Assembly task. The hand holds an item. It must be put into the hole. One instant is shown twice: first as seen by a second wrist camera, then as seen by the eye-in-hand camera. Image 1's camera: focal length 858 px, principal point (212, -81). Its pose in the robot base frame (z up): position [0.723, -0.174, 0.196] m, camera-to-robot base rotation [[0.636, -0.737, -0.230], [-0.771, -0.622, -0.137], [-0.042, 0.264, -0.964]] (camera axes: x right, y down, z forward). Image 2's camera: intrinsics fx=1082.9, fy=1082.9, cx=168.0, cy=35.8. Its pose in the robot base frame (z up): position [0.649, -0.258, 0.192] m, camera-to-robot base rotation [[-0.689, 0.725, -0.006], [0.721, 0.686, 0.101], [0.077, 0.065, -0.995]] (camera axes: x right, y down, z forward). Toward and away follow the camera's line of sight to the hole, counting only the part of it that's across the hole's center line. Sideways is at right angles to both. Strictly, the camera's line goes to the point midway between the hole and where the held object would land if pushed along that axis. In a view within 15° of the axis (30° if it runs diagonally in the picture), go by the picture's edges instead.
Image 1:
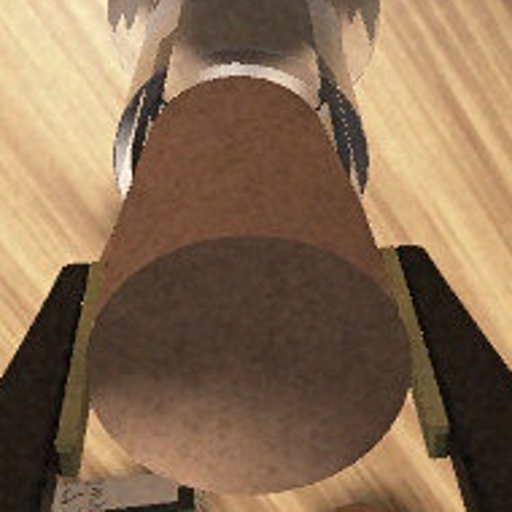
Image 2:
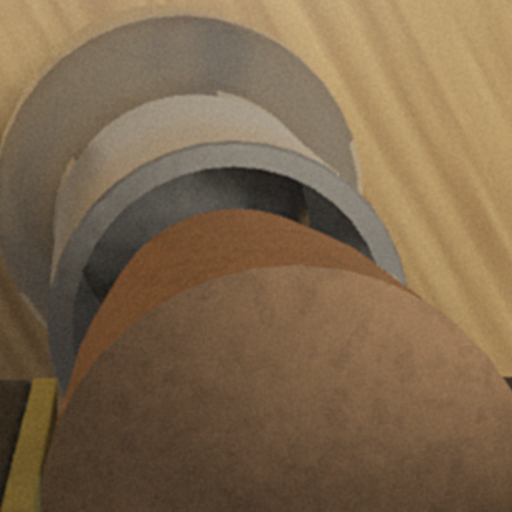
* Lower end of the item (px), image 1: (237, 158)
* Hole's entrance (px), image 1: (240, 165)
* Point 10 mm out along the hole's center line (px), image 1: (239, 202)
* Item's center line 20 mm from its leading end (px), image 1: (241, 244)
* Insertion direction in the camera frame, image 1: [0.04, -0.26, 0.96]
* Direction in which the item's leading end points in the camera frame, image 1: [0.00, -0.30, 0.95]
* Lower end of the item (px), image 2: (234, 341)
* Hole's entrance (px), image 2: (231, 322)
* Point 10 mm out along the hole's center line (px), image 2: (244, 355)
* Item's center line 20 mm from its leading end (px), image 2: (256, 408)
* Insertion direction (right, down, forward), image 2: [-0.08, -0.07, 0.99]
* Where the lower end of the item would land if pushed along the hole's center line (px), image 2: (233, 338)
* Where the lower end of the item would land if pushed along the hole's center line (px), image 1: (237, 155)
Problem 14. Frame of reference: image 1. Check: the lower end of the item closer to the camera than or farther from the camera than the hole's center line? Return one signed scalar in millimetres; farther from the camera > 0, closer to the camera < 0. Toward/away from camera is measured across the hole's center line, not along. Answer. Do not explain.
-1.7
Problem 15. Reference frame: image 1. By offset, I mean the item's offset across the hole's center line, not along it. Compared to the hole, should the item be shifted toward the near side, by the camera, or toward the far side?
Toward the far side, 1.7 mm.
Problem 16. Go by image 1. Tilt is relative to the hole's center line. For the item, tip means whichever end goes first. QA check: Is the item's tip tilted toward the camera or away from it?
The tip is tilted 2° toward the camera.
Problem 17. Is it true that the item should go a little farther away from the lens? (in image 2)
No
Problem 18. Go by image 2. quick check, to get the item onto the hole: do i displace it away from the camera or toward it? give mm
toward the camera, 1.7 mm
